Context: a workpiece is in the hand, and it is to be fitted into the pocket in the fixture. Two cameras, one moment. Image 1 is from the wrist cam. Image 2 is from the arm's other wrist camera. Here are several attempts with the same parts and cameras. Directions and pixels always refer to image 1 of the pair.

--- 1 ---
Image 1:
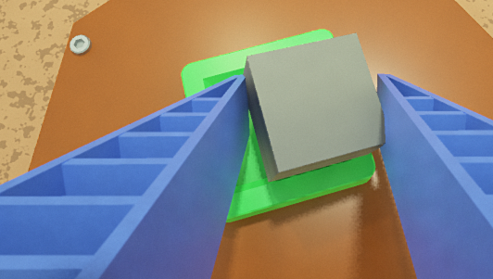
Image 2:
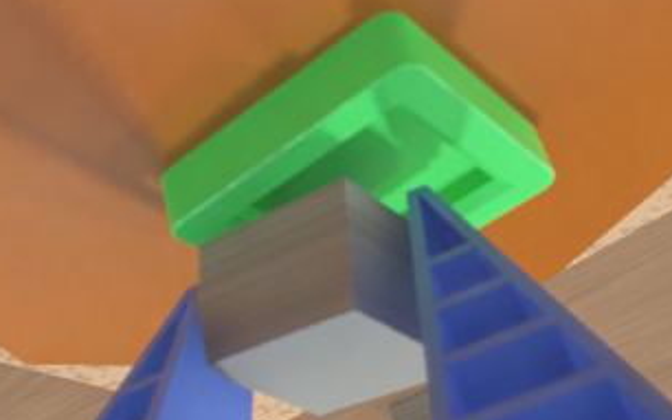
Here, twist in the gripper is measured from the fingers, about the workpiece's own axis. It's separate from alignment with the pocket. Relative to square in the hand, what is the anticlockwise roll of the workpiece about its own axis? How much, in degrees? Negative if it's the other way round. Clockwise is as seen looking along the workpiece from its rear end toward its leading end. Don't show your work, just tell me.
16

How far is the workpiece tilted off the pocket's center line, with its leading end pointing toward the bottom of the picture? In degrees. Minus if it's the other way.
-2

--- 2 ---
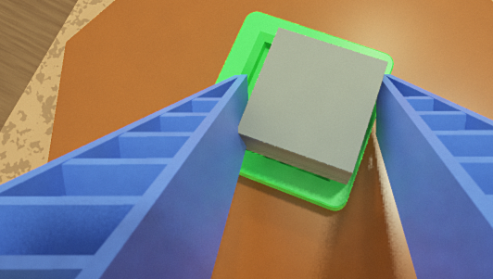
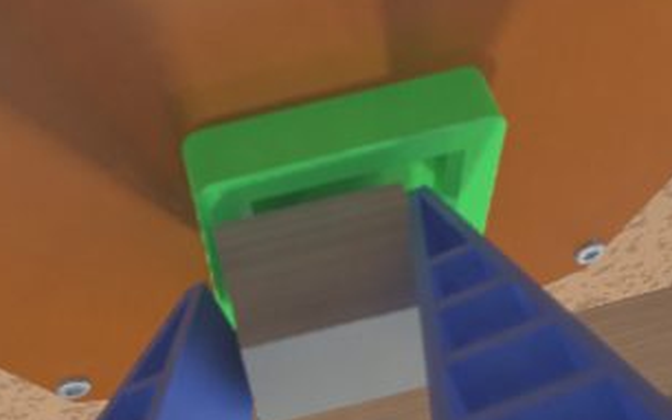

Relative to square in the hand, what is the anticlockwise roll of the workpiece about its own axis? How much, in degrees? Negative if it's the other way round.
-20

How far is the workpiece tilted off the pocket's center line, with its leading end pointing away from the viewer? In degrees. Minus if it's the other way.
1

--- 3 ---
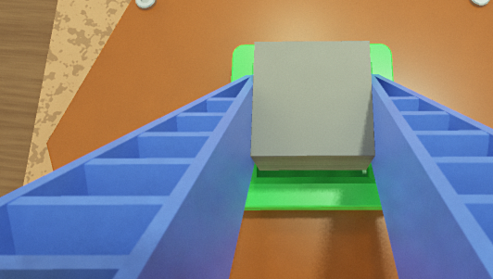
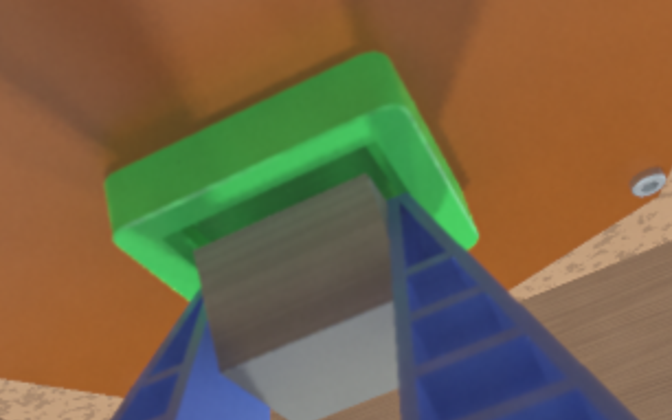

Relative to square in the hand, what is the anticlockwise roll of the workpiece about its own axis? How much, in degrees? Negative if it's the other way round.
0

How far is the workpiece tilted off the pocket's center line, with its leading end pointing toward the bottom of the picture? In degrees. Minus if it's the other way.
0

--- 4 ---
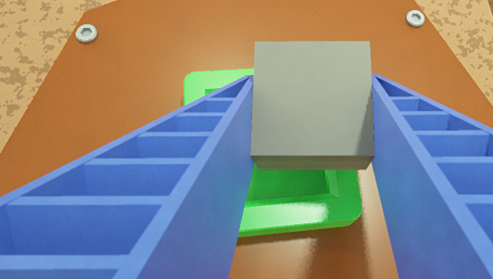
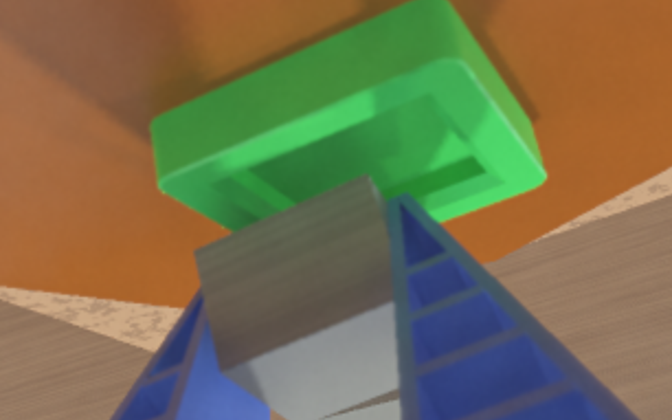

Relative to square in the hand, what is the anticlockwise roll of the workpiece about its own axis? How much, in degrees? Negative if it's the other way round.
0

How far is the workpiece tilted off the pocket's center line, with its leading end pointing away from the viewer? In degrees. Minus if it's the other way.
7

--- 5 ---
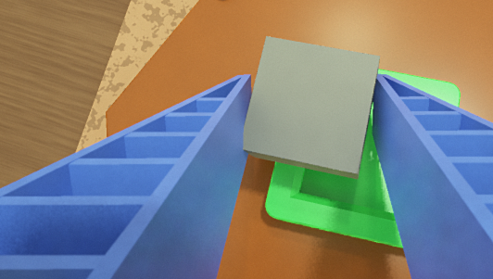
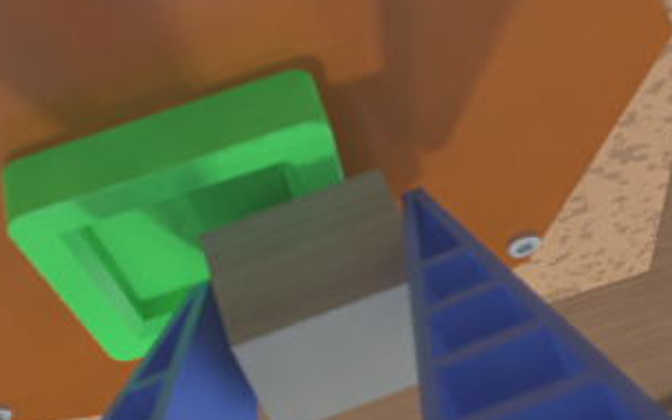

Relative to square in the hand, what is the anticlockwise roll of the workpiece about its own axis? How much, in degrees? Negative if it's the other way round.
-13

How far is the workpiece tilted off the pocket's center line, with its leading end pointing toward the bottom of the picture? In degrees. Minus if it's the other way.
-3

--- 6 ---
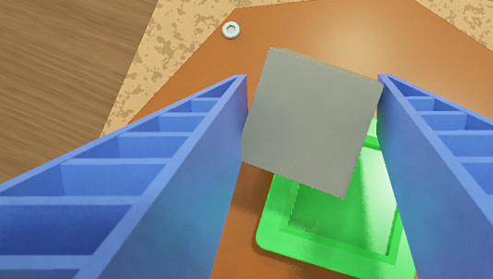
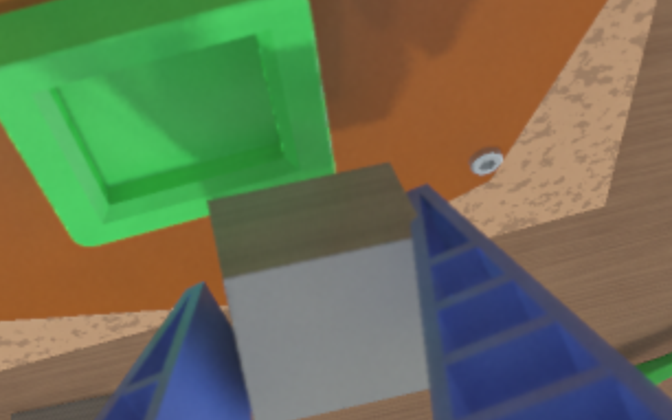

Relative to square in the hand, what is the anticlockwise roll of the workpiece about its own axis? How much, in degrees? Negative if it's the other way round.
-19

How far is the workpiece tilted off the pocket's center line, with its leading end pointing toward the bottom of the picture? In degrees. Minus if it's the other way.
-22
